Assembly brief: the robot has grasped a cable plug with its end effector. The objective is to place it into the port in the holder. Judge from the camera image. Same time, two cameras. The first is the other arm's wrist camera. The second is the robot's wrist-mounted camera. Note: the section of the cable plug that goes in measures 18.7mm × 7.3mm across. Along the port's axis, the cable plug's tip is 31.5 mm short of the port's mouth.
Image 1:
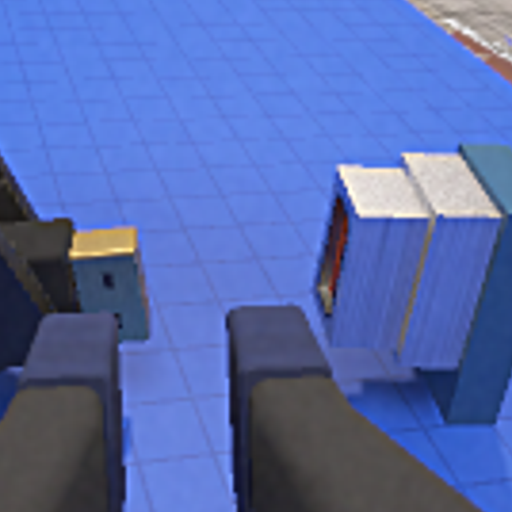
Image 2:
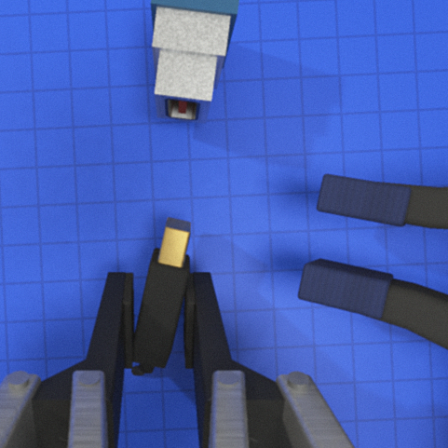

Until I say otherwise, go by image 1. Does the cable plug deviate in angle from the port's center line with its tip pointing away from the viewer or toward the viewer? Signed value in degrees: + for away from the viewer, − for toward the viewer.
-12
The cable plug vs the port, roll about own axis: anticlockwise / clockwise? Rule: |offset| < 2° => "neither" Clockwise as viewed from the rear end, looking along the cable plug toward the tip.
neither
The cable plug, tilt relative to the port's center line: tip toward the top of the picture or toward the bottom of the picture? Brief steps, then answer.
Tip at x=143, y=283
10 mm back along its center line: x=82, y=289
If it were straight, that would be at x=81, y=281
The difference has a component of 7.8 px toward the bottom of the picture
At about 6.26 px/mm, that's 7.8 / 6.26 = 1.2 mm
Its rear end leans asin(1.2 / 10) = 7° that way, so its tip points toward the top of the picture
=> Up
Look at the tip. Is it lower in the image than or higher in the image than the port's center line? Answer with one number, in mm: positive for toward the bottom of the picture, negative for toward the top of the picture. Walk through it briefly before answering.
Tip at x=143, y=283, port at x=333, y=256
Gap along the axis ≈ 31.5 mm
Pushed straight in, it lands at x=332, y=290
Its miss has a component of 33.9 px toward the bottom of the picture
Scale that way ≈ 6.12 px/mm
Offset = 33.9 / 6.12 = 5.5 mm
=> 5.5
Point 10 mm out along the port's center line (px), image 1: x=274, y=254
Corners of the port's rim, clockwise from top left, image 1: x=338, y=194, x=349, y=221, x=328, y=317, x=318, y=288
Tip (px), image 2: x=178, y=224
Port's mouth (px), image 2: x=182, y=109
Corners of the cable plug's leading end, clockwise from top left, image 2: x=167, y=216, x=191, y=221, x=191, y=232, x=164, y=226
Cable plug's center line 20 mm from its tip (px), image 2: x=164, y=289
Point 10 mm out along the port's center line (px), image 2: x=177, y=145
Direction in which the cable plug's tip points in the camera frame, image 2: [0.21, -0.95, -0.22]
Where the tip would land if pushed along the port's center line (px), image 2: x=192, y=115
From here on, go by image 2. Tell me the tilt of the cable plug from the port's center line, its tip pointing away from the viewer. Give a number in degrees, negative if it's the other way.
-13
